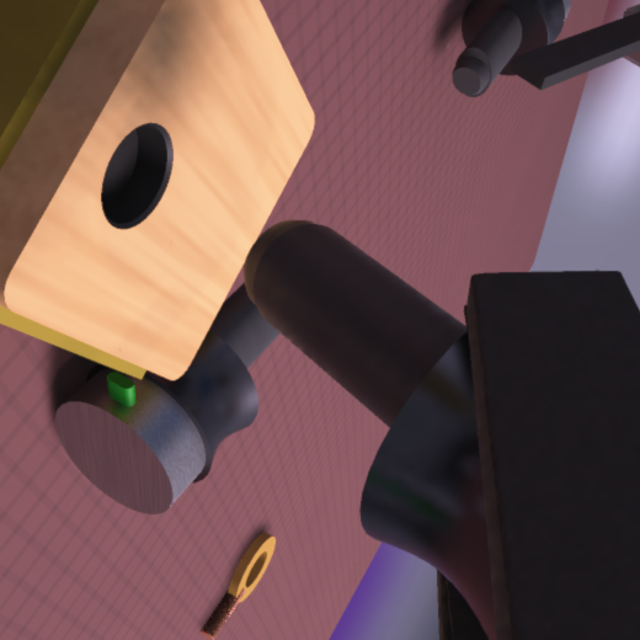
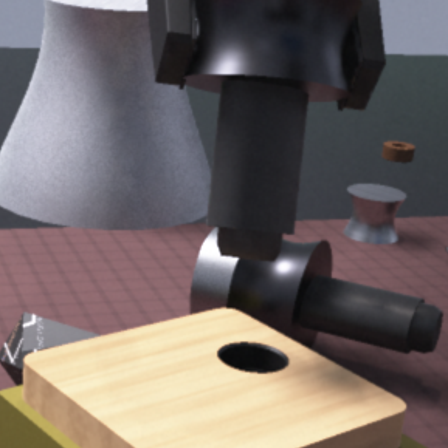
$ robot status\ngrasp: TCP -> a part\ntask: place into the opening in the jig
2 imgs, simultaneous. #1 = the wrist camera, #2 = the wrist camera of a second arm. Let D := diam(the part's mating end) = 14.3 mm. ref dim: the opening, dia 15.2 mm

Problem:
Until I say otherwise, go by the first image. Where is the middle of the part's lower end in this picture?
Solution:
[276, 257]
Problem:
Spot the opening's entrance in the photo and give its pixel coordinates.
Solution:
[139, 177]
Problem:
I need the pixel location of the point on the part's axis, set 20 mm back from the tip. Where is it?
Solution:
[373, 334]
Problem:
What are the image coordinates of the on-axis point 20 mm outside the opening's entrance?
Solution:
[253, 227]
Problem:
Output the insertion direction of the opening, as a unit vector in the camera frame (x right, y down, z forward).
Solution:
[-0.87, -0.41, 0.29]
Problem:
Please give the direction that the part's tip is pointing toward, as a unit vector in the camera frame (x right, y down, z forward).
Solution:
[-0.66, -0.54, 0.52]
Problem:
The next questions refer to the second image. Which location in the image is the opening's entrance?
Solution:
[252, 357]
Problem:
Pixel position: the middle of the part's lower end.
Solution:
[247, 258]
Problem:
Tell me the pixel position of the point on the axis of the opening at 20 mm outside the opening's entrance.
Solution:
[262, 275]
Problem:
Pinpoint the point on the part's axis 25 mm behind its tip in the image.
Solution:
[259, 146]
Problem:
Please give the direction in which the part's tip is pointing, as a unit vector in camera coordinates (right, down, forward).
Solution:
[-0.11, 0.99, 0.00]
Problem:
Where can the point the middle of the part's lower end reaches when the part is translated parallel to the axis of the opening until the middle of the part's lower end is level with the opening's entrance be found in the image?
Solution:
[236, 356]
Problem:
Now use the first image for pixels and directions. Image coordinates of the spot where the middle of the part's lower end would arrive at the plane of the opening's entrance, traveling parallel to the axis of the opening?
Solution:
[142, 196]
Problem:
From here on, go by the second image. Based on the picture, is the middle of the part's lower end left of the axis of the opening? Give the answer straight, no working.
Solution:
yes
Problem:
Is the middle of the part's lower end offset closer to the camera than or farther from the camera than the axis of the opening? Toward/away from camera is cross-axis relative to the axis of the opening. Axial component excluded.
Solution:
closer
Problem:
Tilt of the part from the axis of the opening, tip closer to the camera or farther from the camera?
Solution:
closer
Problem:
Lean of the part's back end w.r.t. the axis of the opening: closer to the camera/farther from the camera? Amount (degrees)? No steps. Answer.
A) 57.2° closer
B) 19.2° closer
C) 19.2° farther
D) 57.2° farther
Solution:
C
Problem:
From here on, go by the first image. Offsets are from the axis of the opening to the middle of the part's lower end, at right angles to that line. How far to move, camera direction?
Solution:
2.8 mm toward the camera.
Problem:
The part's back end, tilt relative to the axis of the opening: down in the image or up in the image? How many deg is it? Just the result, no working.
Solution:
11.2° down
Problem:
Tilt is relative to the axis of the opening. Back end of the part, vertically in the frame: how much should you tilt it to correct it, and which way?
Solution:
11.2°, up
